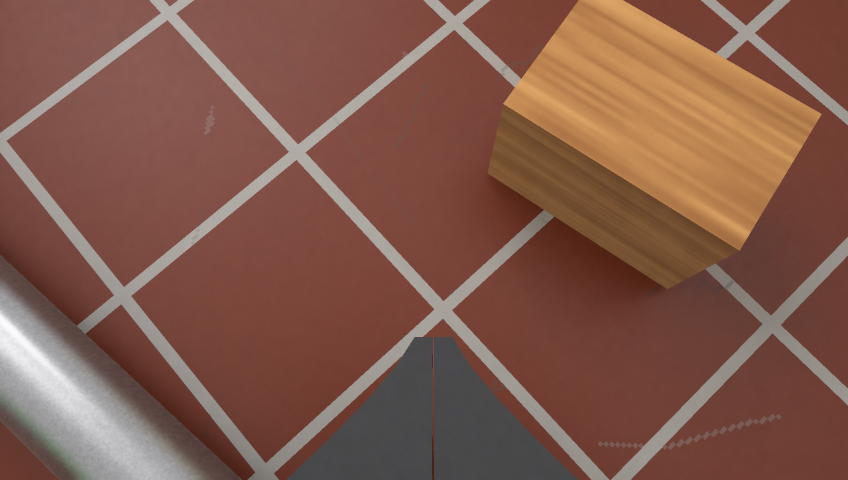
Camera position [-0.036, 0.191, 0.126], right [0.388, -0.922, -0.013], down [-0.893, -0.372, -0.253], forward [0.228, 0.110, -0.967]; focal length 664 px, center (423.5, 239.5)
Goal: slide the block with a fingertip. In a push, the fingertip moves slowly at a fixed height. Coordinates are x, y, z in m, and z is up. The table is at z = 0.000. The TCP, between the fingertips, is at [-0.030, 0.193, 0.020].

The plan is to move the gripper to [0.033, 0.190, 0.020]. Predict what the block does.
It slides, and turns clockwise by about 45° (seen from above).

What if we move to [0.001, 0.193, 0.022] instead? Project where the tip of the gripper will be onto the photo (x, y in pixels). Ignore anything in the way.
[506, 193]

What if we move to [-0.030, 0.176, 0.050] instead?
[579, 417]

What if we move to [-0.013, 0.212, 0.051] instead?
[343, 163]

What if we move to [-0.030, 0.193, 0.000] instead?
[433, 378]
